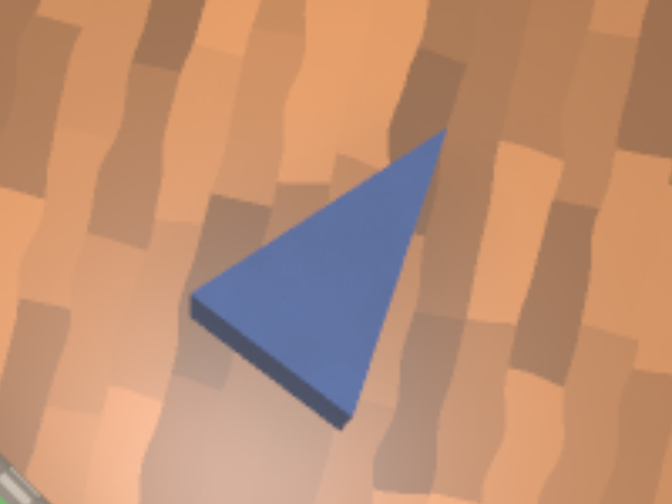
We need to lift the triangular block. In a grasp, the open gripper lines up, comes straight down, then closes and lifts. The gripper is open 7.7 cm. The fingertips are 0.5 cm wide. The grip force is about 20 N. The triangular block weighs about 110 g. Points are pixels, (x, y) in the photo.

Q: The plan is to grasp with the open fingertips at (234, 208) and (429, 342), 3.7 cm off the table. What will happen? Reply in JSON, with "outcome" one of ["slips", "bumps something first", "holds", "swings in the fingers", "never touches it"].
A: {"outcome": "holds"}
